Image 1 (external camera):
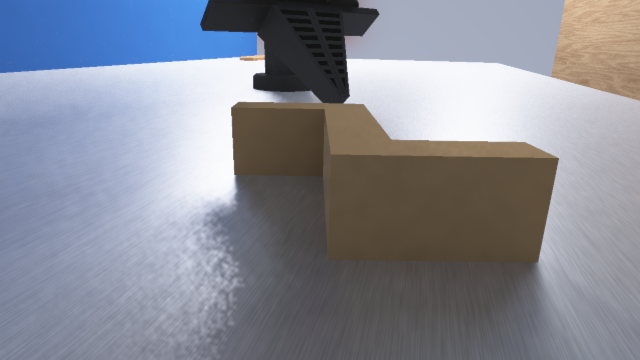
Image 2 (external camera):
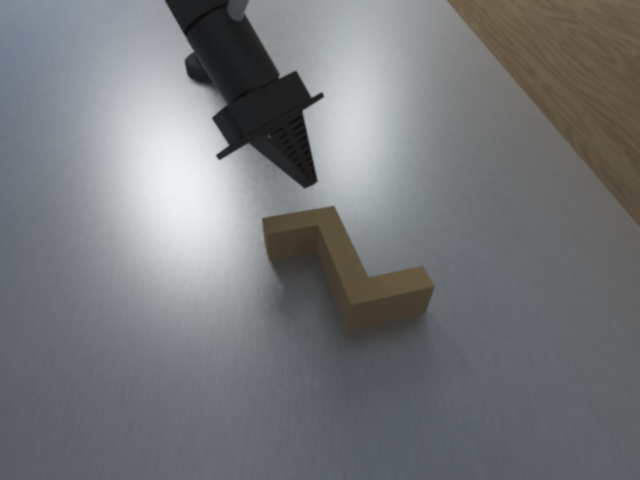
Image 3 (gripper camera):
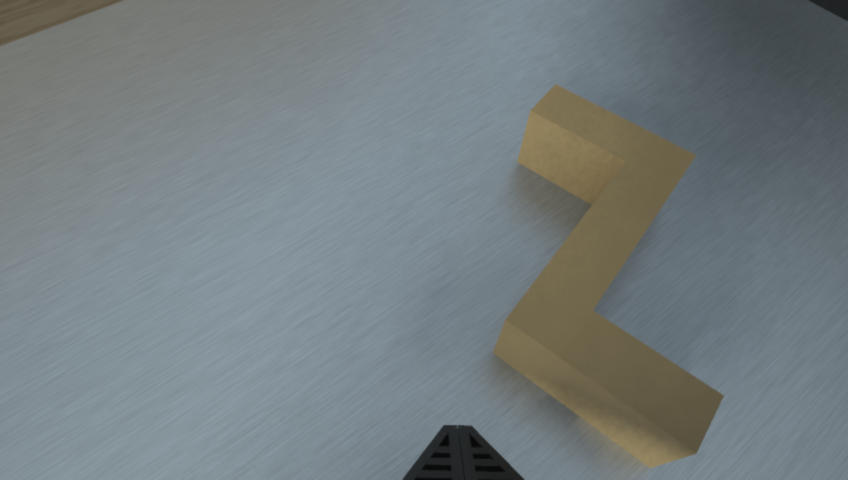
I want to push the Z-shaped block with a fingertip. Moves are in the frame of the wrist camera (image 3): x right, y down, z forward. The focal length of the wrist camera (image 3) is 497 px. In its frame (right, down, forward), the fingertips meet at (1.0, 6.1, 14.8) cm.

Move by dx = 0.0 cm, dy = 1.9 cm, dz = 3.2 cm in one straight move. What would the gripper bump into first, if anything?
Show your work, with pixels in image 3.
Path of the gripper's tip: (457, 445) to (450, 462)
Height above the table: 2.9 cm to -0.9 cm
After 2.5 cm, a finger hits the table at (451, 475).
Answer: The table
